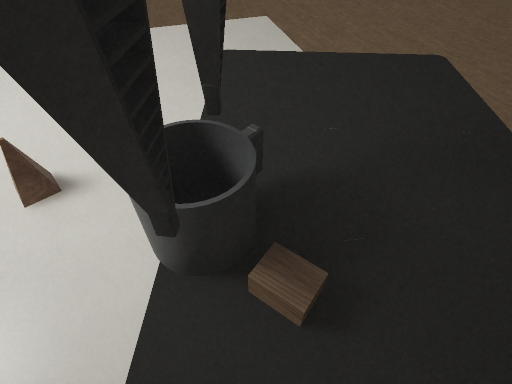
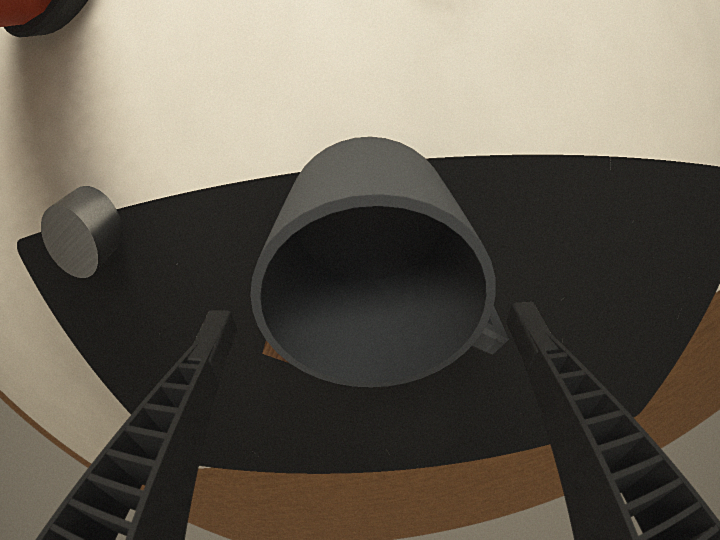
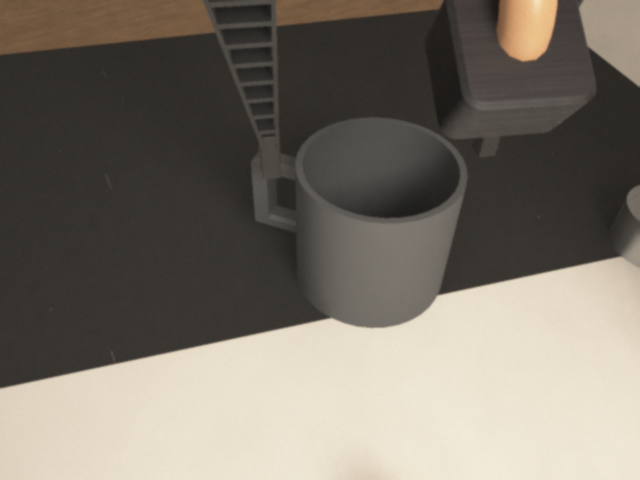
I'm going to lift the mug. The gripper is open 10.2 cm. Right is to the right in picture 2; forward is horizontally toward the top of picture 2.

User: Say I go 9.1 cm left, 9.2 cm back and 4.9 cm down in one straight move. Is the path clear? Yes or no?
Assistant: No
